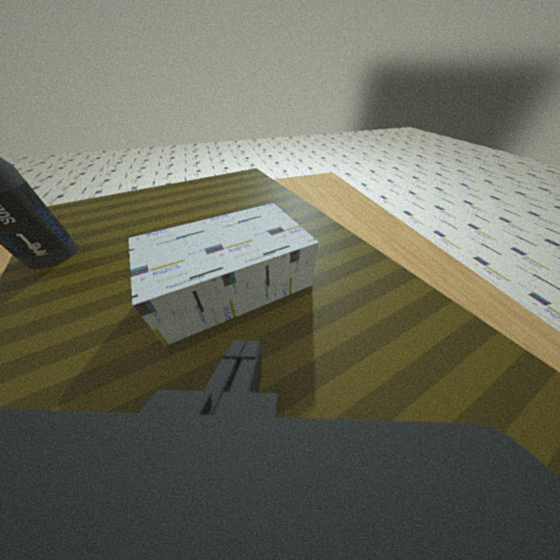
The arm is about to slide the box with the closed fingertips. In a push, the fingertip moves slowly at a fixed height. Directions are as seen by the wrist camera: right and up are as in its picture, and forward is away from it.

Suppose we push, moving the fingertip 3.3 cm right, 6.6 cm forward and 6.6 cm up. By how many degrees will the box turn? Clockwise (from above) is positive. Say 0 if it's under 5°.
-15

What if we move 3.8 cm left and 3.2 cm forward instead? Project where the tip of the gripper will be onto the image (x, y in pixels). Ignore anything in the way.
(202, 344)

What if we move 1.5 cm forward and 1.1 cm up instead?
(250, 335)

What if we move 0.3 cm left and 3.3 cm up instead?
(242, 304)
